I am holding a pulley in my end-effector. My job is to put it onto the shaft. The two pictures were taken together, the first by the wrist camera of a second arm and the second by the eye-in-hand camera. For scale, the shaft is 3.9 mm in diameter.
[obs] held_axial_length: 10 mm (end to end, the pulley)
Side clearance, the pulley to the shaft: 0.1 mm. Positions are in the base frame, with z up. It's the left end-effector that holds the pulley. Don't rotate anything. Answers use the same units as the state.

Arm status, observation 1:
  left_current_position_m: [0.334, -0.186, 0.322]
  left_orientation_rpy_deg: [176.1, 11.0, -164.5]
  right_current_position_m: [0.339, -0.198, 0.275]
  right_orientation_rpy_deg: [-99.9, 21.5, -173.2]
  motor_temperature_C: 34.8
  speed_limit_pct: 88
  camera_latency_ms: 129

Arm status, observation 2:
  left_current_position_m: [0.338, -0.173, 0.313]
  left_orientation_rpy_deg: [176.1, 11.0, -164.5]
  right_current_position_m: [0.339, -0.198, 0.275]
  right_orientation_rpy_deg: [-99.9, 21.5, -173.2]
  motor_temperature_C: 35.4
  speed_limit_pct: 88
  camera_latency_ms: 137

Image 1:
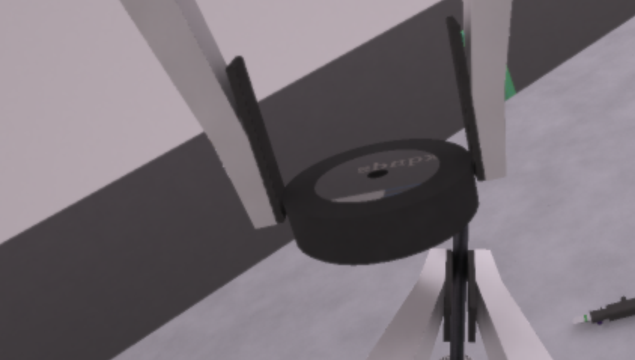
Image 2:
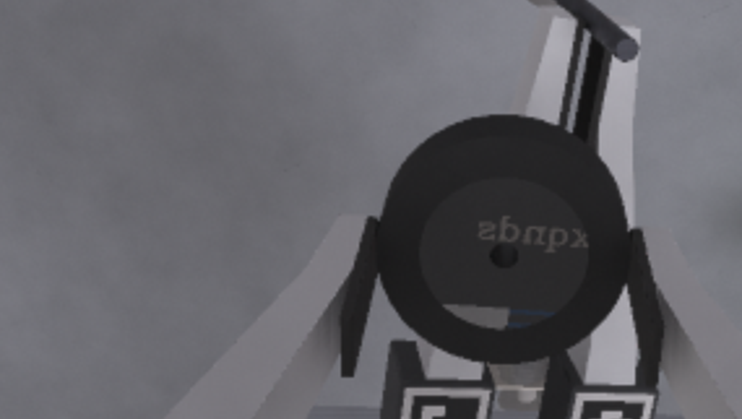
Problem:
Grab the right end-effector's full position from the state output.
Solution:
[0.339, -0.198, 0.275]

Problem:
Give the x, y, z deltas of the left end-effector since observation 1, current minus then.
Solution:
[0.004, 0.013, -0.009]

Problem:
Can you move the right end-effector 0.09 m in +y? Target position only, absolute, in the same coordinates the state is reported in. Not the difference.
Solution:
[0.339, -0.108, 0.275]
